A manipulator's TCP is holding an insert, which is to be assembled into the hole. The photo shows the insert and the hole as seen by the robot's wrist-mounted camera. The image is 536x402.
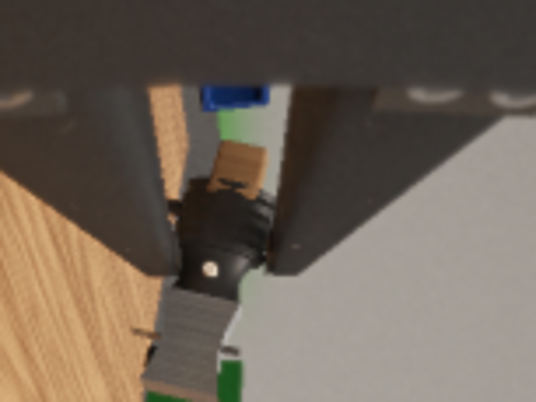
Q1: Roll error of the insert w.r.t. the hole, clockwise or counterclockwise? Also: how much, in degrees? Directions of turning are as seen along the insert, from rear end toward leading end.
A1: Can't tell exactly from this view: somewhere between 17° clockwise and 17° counterclockwise. I'd look again from closer, or from another side.
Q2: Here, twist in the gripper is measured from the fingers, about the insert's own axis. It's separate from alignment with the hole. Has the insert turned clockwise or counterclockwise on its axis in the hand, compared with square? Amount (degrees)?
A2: Can't tell exactly from this view: probably between 23° clockwise and 11° counterclockwise. A closer look or another angle would help.
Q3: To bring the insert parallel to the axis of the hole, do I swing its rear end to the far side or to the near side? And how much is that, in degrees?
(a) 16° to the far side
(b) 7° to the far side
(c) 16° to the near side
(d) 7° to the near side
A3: b
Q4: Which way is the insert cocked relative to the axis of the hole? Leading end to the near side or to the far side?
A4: far side
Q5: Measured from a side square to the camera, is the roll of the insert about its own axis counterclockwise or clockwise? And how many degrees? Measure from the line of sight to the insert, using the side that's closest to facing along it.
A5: Can't tell exactly from this view: probably between 14° clockwise and 20° counterclockwise. A closer look or another angle would help.
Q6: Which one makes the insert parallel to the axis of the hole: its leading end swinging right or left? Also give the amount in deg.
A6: left, 21°
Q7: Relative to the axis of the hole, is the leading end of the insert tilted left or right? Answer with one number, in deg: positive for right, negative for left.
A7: 21
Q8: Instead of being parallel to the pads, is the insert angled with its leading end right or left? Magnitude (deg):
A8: right, 14°
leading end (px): [244, 154]
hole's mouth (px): [235, 94]
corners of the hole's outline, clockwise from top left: [210, 85], [261, 79], [259, 102], [211, 108]
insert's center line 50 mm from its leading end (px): [183, 377]
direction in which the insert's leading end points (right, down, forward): [0.23, -0.95, 0.22]
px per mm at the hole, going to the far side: 2.1
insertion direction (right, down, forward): [-0.14, -0.98, 0.11]
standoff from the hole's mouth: 14 mm
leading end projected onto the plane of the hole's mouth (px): [236, 97]
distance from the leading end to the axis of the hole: 1 mm
